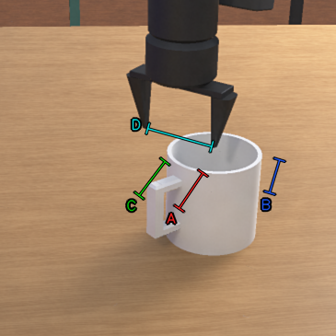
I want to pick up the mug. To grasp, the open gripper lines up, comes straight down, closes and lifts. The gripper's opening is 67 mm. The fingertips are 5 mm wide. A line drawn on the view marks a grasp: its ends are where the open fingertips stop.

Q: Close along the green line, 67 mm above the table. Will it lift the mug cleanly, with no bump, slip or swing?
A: No.
